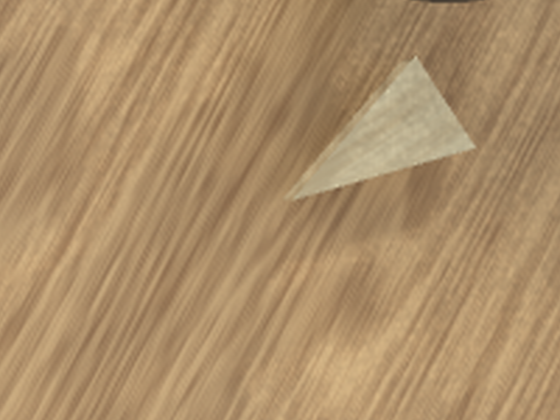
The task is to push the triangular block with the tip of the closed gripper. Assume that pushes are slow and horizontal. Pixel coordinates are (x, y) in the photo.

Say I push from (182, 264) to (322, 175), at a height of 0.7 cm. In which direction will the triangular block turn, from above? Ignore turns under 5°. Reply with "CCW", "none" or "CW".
none
